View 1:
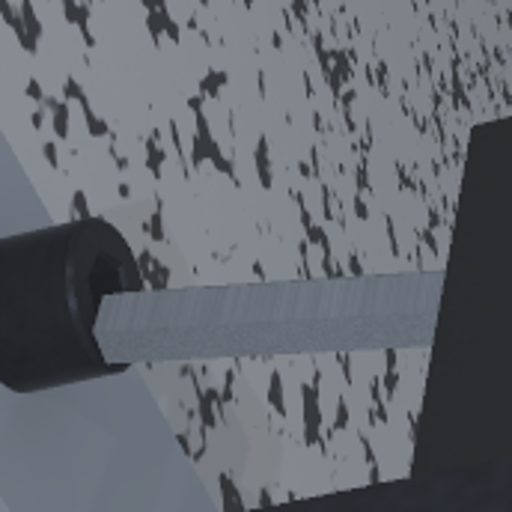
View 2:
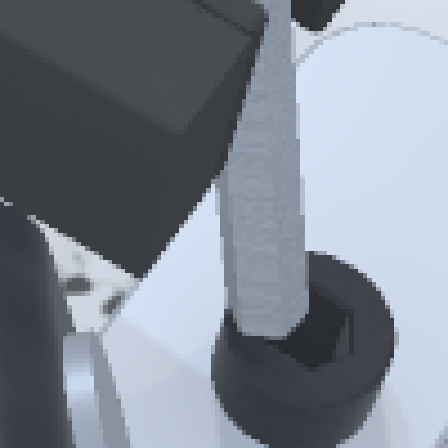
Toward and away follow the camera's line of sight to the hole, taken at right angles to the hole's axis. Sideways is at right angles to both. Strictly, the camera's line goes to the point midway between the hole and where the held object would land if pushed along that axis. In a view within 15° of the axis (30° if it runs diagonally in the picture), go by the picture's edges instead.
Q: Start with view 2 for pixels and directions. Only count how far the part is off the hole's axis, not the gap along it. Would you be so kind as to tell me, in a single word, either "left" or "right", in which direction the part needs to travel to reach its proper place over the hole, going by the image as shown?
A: right
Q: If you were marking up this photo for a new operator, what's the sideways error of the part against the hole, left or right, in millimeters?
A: Left, 3.3 mm
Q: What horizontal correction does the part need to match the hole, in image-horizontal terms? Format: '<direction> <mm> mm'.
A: right 3.3 mm
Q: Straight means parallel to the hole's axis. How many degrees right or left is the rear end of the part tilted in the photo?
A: 11.6° left.
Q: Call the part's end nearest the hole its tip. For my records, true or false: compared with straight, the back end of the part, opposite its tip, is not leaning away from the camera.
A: False
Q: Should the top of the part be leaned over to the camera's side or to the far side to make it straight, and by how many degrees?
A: To the camera's side, 1.7 degrees.
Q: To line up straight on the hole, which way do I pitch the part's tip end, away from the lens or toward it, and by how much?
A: Away from the lens, 1.7°
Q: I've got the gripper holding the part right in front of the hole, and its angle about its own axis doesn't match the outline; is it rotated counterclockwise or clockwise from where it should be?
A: It's rotated 22.6° counterclockwise from where it should be.
